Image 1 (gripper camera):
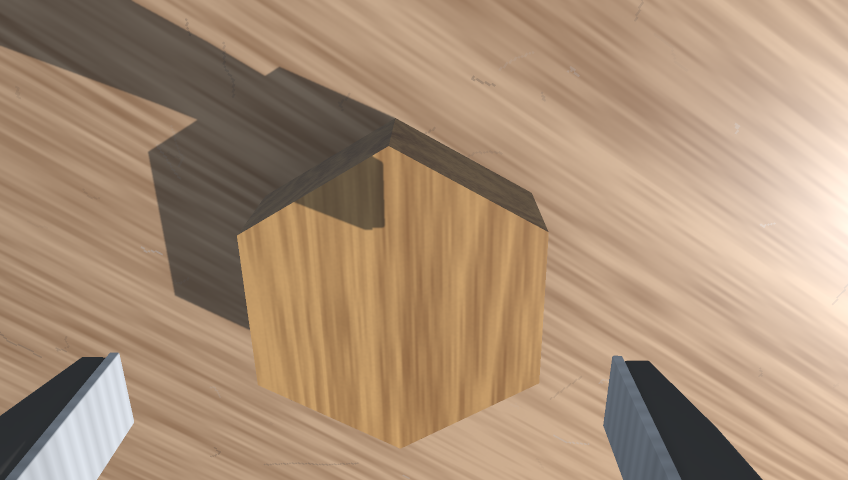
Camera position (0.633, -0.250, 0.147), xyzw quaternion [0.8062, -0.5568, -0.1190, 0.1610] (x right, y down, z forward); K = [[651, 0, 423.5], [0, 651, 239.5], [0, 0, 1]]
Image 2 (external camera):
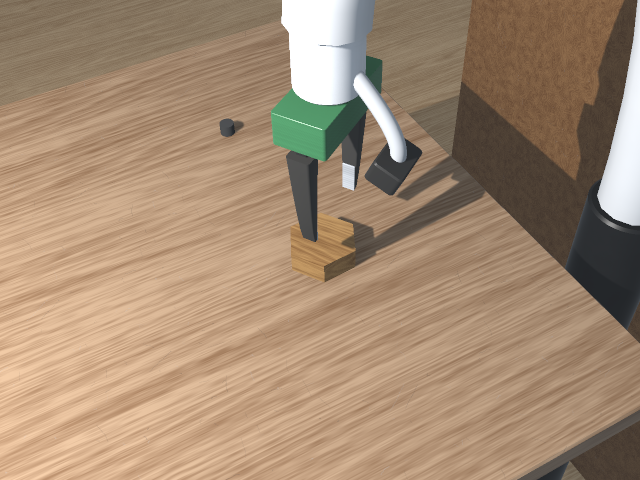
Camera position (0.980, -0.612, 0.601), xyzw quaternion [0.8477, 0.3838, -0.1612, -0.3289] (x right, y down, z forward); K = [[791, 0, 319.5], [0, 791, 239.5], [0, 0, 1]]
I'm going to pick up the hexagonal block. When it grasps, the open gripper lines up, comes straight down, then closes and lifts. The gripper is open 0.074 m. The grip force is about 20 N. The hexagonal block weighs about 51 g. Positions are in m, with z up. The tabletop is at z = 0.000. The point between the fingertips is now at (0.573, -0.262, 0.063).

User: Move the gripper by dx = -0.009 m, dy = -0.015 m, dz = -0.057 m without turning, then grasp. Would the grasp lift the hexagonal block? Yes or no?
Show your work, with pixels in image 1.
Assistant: Open fingertips: (285, 294) and (589, 296)
Their height above the table: 0.006 m
Way in: a finger hits the hexagonal block at (259, 308).
Answer: No
